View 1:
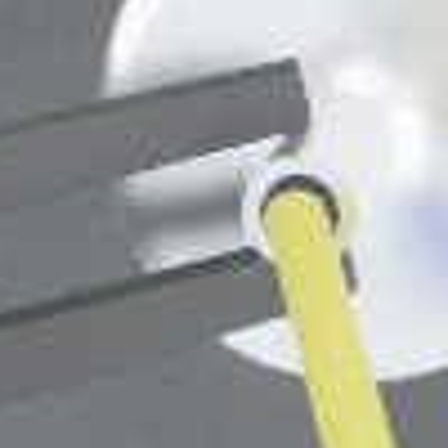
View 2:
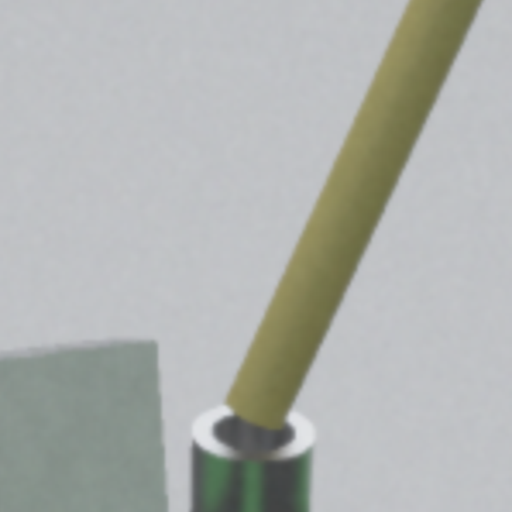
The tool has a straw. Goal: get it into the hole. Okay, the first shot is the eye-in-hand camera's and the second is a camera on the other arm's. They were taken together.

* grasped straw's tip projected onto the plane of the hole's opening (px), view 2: [252, 432]
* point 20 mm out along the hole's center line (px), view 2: [262, 223]
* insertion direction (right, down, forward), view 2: [-0.04, 0.88, 0.47]
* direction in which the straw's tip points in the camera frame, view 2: [-0.41, 0.88, 0.25]
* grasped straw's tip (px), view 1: [295, 217]
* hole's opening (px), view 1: [299, 213]
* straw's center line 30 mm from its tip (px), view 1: [346, 402]
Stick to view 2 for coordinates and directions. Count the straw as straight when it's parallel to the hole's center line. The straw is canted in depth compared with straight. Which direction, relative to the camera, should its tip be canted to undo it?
Away from the camera
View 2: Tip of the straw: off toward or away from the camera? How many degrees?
Toward, 12°
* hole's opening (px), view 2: [253, 431]
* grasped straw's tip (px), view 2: [253, 414]
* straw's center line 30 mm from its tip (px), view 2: [397, 105]
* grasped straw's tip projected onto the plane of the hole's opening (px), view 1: [297, 212]
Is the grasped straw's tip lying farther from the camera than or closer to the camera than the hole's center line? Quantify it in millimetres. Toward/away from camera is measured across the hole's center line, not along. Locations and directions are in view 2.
closer, 0.2 mm
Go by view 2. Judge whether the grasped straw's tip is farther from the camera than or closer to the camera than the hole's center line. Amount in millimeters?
closer, 0.2 mm
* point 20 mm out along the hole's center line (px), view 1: [266, 266]
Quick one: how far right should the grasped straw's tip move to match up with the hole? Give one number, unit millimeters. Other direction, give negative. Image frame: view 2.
+0.1
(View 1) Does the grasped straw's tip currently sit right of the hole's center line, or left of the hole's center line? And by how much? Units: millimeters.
left, 0.2 mm
